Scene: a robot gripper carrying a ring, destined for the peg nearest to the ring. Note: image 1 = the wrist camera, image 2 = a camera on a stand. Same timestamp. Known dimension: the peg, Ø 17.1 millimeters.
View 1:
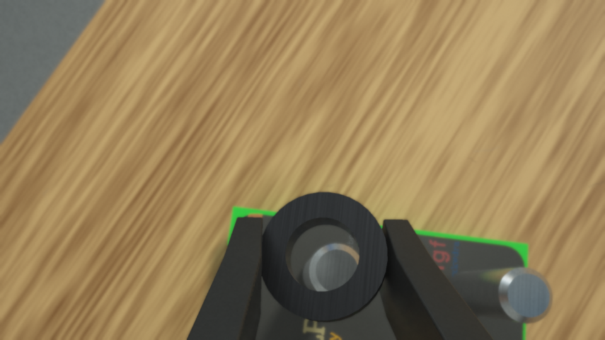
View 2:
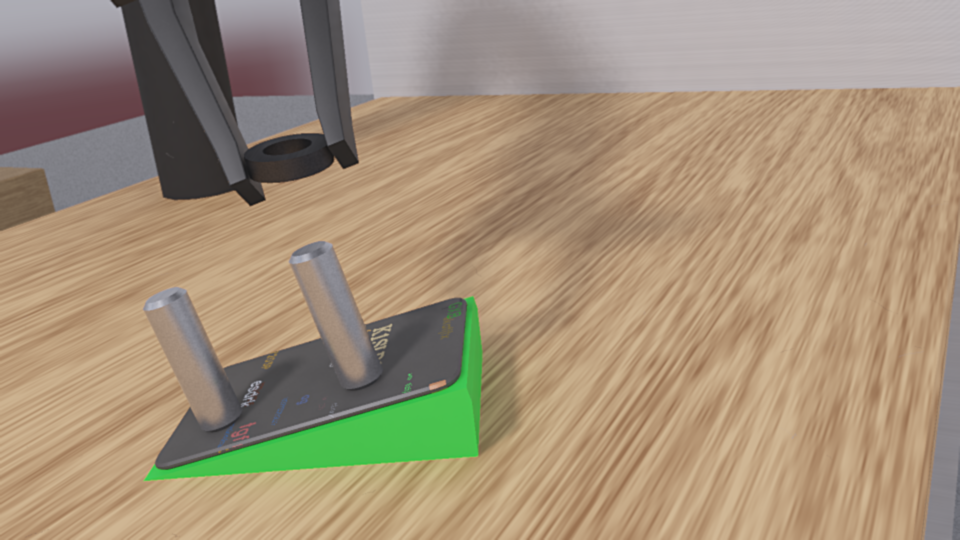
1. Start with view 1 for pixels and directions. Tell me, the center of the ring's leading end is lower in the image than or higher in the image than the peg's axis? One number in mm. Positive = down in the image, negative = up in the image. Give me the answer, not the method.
-2.1

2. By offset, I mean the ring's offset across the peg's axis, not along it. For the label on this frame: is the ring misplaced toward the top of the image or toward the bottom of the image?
Top

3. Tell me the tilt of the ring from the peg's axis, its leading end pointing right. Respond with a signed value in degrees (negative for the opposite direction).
10

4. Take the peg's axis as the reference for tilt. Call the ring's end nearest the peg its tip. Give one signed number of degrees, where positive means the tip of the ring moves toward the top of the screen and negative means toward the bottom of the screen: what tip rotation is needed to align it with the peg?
7

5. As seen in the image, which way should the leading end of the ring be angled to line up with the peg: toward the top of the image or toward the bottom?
top

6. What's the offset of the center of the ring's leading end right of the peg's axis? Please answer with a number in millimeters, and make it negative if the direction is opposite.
-6.0

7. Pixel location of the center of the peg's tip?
(337, 270)

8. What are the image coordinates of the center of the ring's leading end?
(325, 259)

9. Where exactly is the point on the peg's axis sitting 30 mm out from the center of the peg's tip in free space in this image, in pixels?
(349, 267)

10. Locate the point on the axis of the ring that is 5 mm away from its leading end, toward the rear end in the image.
(323, 255)

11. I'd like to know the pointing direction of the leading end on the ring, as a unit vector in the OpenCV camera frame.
[0.14, 0.33, 0.93]

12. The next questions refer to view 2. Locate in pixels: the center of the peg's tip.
(308, 248)

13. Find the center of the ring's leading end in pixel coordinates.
(292, 167)

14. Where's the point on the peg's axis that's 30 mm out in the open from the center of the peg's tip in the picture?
(276, 172)

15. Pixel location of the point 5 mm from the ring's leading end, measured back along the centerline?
(289, 154)

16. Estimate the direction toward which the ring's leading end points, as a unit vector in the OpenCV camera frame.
[0.14, 0.90, 0.42]

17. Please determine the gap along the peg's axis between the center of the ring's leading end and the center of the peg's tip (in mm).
30.1 mm

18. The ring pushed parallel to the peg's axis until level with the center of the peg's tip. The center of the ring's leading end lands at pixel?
(323, 244)

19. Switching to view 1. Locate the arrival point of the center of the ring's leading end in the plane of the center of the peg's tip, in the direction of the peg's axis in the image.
(317, 264)

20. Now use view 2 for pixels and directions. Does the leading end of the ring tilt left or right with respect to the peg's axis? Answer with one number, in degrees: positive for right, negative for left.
-9

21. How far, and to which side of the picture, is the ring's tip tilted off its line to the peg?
9° to the left
